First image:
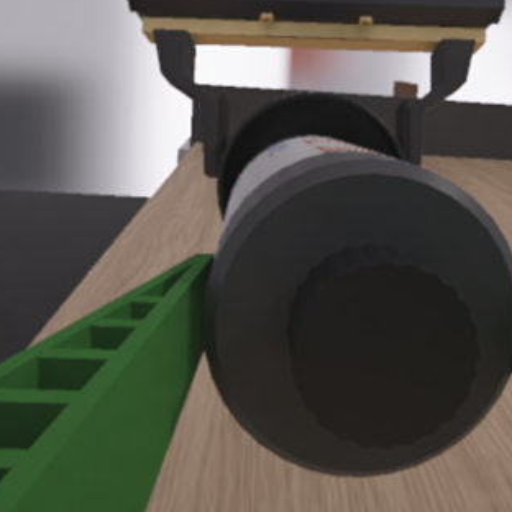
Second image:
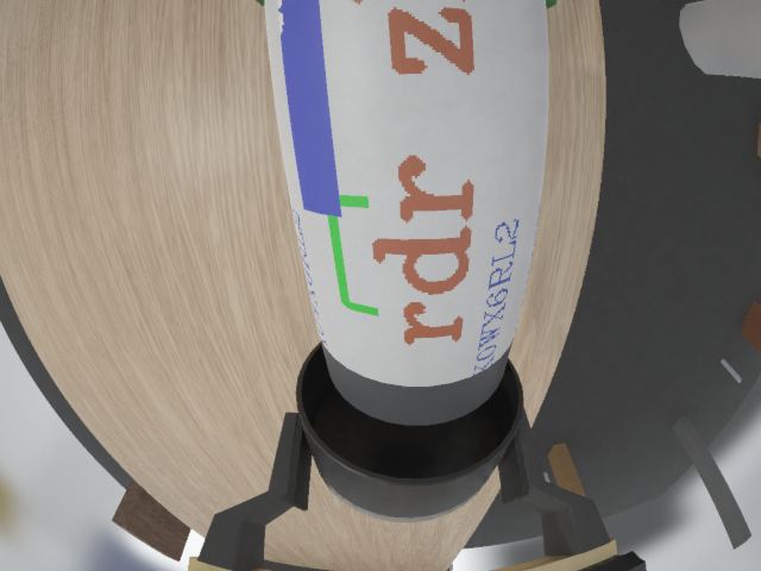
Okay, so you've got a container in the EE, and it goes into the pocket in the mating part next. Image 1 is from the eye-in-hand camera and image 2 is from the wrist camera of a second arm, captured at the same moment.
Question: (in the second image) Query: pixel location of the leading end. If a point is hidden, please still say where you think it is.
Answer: [416, 354]

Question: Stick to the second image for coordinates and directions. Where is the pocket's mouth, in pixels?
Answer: [411, 378]

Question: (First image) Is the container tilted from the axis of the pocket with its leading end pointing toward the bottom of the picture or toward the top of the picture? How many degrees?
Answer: Down, 2 degrees

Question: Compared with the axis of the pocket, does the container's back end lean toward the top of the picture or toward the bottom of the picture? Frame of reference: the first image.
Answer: Up

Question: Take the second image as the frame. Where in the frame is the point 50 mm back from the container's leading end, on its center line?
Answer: [414, 166]

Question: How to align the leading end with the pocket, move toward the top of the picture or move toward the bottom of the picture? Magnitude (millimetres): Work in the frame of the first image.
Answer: Up, 7 mm

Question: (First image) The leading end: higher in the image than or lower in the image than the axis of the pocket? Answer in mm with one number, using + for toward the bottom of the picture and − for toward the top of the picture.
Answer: 7

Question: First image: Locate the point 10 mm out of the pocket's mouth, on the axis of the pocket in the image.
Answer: [314, 194]

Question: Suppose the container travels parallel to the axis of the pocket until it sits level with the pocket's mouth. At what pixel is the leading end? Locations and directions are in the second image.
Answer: [416, 359]

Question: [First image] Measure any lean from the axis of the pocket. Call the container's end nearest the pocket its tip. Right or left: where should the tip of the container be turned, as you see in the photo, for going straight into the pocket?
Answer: right

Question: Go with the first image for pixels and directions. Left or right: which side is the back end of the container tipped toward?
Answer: Right

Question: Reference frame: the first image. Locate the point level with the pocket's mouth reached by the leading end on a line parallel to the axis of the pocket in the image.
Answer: [307, 211]

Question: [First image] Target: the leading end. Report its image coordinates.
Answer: [307, 212]

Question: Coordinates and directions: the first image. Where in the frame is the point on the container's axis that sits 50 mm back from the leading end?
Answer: [325, 245]

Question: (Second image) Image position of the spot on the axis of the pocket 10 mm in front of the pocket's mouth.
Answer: [414, 350]

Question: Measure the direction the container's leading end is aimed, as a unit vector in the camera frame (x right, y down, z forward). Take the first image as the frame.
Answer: [-0.10, -0.07, 0.99]

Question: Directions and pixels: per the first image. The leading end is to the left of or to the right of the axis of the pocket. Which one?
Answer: Left

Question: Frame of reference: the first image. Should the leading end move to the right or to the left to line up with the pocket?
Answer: Right

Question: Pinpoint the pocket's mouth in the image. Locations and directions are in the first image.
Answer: [313, 189]

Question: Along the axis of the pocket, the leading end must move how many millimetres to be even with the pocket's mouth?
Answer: 2 mm
